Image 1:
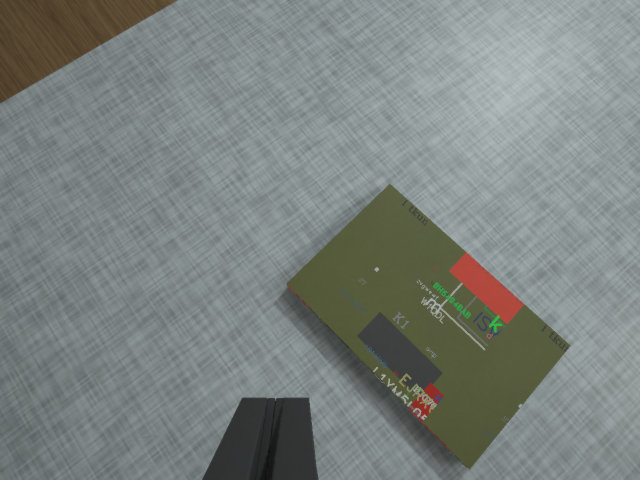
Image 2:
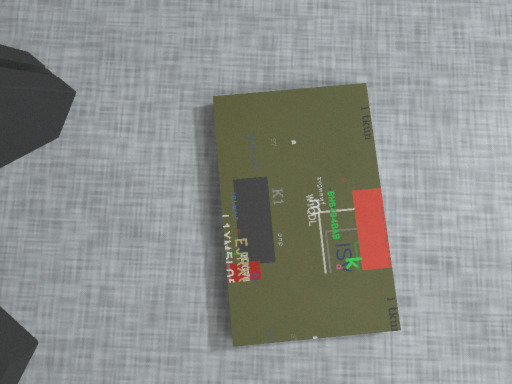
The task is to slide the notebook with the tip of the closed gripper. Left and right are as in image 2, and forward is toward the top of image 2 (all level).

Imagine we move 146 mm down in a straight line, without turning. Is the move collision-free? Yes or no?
No
